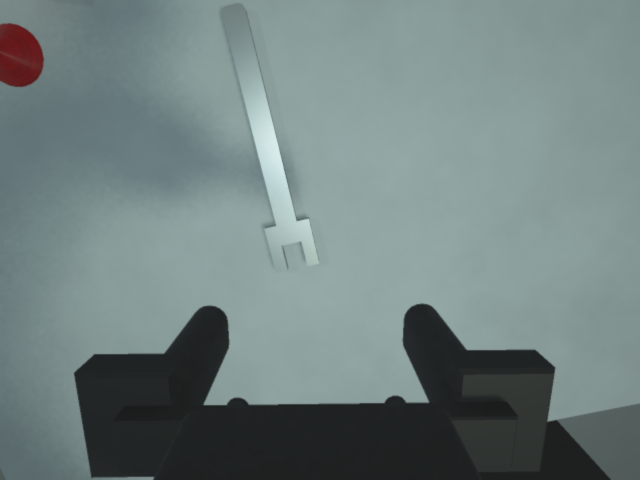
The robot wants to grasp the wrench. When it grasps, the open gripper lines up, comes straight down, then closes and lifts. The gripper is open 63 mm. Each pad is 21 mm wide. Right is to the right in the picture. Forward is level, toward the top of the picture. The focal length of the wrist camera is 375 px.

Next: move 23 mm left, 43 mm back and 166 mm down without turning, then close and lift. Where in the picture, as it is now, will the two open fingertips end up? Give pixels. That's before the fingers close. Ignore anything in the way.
(248, 286) and (325, 285)

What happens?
The fingers miss it, and close on air.
